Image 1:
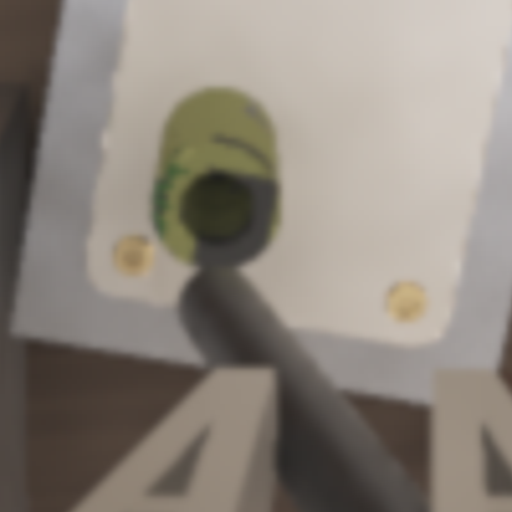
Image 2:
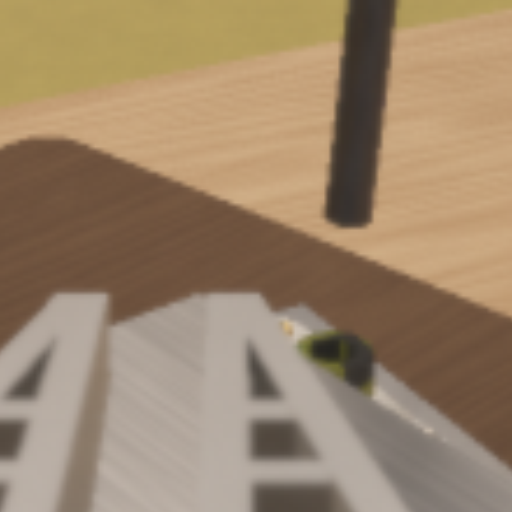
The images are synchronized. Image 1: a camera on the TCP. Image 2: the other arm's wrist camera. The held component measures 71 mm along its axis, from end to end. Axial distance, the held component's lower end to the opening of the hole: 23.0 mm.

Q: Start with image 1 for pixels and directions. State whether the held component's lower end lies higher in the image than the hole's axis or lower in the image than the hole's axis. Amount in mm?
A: lower, 3.1 mm
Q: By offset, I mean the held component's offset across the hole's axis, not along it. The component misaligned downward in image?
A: Yes
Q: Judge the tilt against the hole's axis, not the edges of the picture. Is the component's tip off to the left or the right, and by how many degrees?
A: The left, 10°
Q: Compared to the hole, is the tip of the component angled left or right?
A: Left.
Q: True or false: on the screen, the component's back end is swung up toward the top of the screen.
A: True
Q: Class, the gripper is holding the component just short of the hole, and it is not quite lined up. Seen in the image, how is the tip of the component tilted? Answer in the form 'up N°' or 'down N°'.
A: down 2°
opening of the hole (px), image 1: (216, 209)
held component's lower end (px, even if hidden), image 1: (216, 303)
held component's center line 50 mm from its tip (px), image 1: (340, 477)
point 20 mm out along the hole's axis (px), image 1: (214, 261)
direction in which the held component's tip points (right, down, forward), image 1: [-0.26, -0.28, 0.92]
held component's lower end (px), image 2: (347, 222)
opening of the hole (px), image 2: (332, 349)
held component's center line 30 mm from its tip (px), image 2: (369, 26)
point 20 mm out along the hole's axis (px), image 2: (332, 234)
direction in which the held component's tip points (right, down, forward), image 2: [-0.09, 0.93, 0.36]
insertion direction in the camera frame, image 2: [0.02, 0.88, 0.48]
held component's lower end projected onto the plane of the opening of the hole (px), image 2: (346, 357)
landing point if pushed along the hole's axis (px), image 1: (217, 240)
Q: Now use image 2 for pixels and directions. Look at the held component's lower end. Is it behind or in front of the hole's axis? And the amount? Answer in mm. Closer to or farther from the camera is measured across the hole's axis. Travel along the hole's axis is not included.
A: in front, 2.2 mm
